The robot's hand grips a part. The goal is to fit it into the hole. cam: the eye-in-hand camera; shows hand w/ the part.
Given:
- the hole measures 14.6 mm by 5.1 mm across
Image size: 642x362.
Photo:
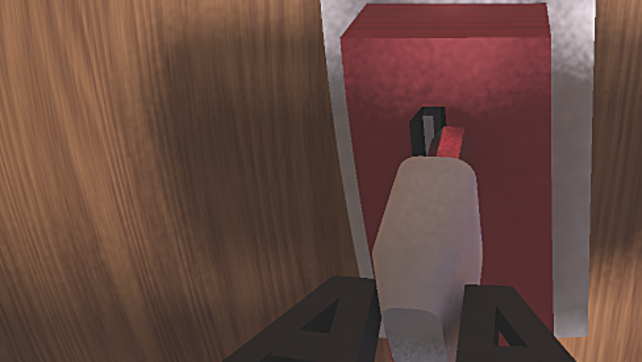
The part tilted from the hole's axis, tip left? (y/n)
No
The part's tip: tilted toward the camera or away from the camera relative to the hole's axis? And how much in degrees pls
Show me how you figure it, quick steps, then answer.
If it were straight, the part would be seen about 31° from end-on
It's seen about 38° from end-on
Its back end leans 38 - 31 = 7° away from the camera, so its tip points toward the camera
=> 7 degrees toward
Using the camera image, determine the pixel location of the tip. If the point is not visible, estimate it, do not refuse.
x=452, y=169
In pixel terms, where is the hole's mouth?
x=430, y=155
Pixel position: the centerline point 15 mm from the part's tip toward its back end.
x=435, y=247
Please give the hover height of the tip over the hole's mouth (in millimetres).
3.3
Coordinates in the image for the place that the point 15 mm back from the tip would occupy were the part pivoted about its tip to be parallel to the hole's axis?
x=441, y=235
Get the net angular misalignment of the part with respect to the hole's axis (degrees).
8
